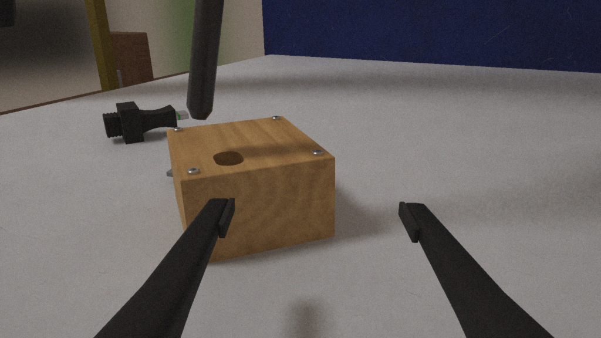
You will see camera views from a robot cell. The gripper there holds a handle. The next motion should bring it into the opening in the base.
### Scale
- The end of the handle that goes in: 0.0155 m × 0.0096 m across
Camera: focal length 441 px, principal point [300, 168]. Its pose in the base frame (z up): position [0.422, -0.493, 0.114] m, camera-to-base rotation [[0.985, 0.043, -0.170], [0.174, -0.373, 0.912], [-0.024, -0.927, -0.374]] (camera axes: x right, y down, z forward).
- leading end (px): [198, 117]
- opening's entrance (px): [228, 158]
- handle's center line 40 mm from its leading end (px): [208, 14]
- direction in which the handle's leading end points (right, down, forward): [-0.16, 0.94, 0.29]
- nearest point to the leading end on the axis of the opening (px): [224, 119]
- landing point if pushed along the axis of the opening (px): [202, 155]
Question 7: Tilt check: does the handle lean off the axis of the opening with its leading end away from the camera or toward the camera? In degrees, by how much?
toward, 2.4°
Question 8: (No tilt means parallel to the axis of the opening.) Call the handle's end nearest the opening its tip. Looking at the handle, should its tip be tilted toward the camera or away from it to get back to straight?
away
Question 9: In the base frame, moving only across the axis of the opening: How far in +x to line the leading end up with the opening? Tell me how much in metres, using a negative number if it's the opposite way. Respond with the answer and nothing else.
0.0121
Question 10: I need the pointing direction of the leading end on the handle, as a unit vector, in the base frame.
[-0.17, -0.11, -0.98]
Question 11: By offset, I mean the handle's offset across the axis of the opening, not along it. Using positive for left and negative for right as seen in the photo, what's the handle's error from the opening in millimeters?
+10.3 mm
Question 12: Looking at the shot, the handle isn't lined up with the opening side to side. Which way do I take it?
Right
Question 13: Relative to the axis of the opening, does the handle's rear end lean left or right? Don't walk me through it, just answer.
right
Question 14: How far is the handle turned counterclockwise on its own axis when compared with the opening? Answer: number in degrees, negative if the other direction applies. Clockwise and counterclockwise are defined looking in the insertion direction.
0.0
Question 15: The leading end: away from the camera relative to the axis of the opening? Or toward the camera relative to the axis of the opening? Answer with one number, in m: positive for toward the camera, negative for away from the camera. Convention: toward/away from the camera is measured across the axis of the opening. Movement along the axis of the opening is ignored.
-0.0067
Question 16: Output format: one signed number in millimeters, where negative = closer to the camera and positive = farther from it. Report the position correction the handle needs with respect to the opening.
-6.7
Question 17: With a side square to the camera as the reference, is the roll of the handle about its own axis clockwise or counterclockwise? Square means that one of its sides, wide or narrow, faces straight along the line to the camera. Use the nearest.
counterclockwise
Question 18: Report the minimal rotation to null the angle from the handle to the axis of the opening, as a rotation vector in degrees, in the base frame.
[7, -10, 0]
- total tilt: 11.8°
